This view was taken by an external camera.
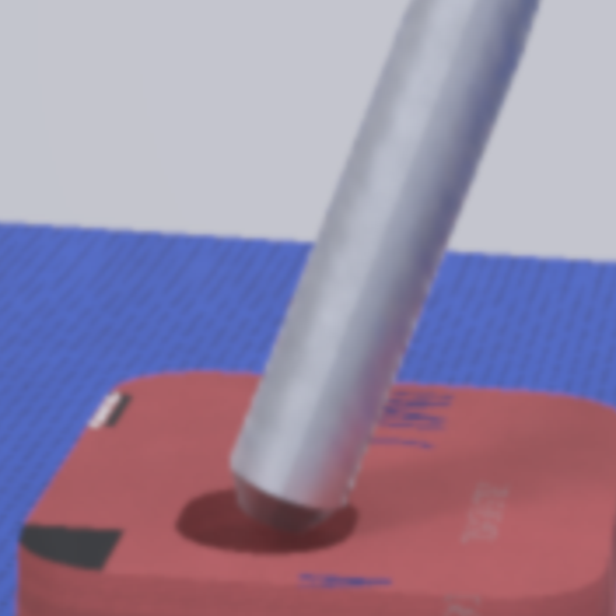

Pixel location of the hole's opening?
[267, 519]
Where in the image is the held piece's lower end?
[276, 512]
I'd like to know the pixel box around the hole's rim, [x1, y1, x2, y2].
[175, 486, 358, 554]
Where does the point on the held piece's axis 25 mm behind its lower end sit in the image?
[369, 274]
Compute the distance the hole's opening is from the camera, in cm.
39.7 cm
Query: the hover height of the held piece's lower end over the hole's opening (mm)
1.3
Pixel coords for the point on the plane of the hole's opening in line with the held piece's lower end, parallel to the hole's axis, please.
[275, 525]
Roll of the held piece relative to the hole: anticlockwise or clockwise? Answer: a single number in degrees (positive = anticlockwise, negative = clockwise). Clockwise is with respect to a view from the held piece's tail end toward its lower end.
0
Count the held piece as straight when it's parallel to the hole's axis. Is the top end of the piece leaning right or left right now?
Right
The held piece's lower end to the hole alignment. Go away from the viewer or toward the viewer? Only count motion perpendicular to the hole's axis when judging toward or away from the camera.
away
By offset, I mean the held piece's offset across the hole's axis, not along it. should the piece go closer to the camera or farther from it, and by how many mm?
farther from the camera, 1.7 mm
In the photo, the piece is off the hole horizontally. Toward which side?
The right side
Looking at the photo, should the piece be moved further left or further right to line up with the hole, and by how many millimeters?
Further left, 0.8 mm
